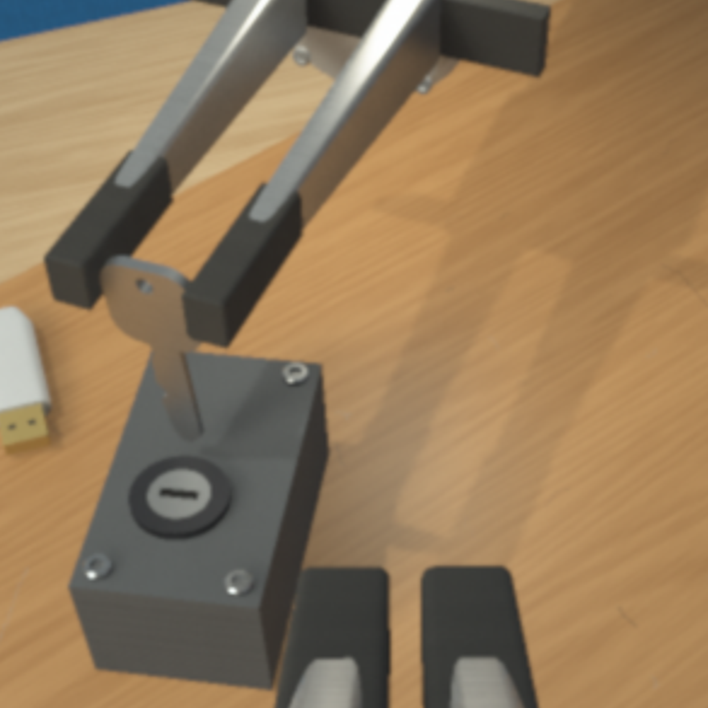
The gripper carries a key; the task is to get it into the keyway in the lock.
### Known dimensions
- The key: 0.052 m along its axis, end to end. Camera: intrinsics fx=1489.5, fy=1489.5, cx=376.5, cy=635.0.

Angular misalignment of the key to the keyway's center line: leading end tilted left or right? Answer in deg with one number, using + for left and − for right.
-3
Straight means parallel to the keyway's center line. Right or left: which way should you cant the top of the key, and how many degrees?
Right, 3 degrees
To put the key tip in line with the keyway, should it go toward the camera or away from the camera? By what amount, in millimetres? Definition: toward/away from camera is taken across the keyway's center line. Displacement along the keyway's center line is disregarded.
14.1 mm toward
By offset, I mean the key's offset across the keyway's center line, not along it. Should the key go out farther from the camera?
No
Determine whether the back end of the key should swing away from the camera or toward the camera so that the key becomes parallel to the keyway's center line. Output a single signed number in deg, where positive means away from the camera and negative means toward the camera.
+1
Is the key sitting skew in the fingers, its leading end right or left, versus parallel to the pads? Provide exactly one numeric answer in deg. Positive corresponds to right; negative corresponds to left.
+3
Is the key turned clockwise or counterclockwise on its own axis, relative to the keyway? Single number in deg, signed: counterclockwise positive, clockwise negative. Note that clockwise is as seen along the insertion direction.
-13
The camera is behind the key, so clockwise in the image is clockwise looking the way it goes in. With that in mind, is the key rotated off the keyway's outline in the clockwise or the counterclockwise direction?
It's rotated off in the clockwise direction.
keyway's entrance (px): [179, 493]
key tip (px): [188, 438]
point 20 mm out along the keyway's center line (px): [166, 433]
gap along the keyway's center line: 2.5 mm
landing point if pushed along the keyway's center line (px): [190, 445]
